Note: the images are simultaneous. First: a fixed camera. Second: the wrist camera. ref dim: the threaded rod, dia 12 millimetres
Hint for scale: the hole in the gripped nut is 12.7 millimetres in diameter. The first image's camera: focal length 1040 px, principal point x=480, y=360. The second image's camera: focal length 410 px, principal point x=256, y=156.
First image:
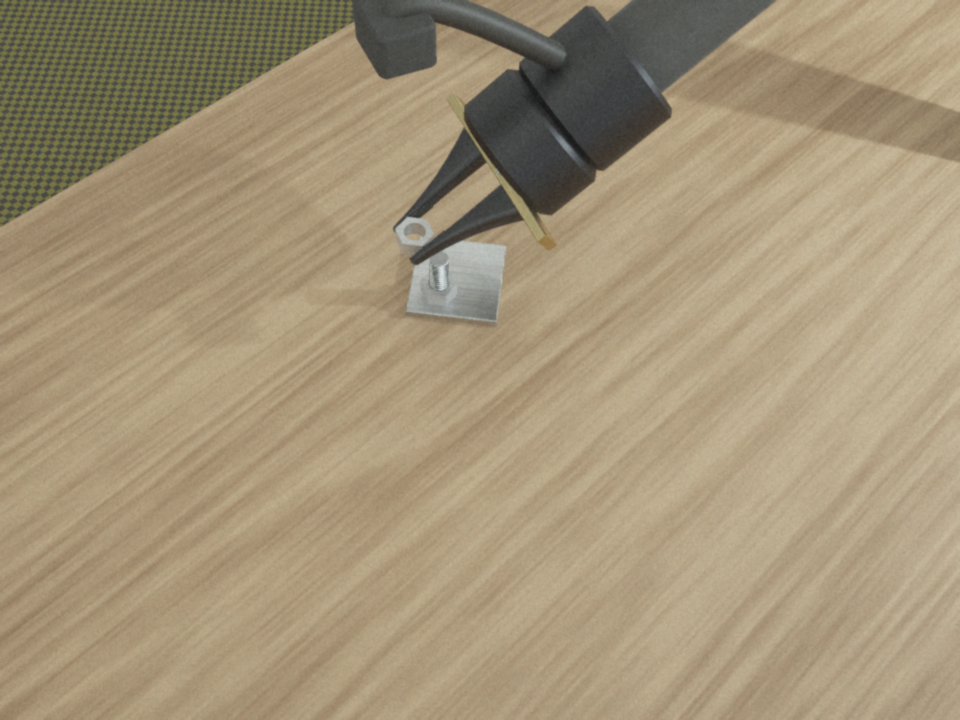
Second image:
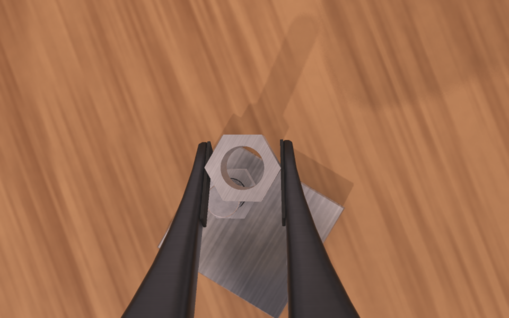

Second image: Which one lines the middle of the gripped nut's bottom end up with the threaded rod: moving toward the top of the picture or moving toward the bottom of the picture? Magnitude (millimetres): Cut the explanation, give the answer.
down, 11.8 mm
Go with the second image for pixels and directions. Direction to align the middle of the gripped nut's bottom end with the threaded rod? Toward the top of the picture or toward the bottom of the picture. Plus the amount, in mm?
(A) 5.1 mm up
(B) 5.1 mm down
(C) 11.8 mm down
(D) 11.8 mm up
C
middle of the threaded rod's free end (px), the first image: x=439, y=258
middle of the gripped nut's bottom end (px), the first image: x=414, y=242
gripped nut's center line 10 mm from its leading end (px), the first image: x=414, y=231
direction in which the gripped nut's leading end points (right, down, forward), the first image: [-0.07, 0.52, 0.85]
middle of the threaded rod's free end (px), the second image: x=222, y=200
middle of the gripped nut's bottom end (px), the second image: x=246, y=166
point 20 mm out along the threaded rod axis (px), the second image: x=212, y=208
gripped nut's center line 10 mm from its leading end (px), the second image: x=242, y=167
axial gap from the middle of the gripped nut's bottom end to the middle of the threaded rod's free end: 9.6 mm
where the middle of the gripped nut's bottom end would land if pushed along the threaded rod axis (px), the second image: x=249, y=165
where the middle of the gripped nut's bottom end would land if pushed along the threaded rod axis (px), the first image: x=414, y=253
